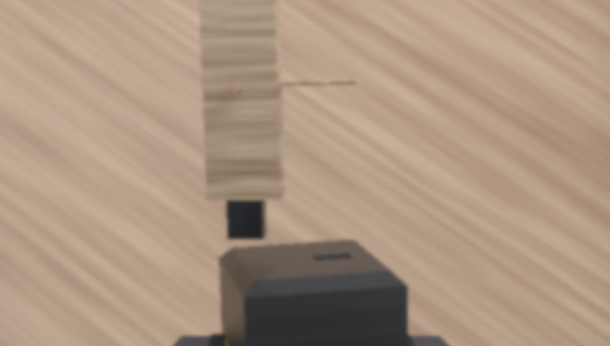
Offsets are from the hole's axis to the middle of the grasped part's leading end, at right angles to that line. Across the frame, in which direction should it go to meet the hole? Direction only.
right

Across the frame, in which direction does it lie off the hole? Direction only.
left
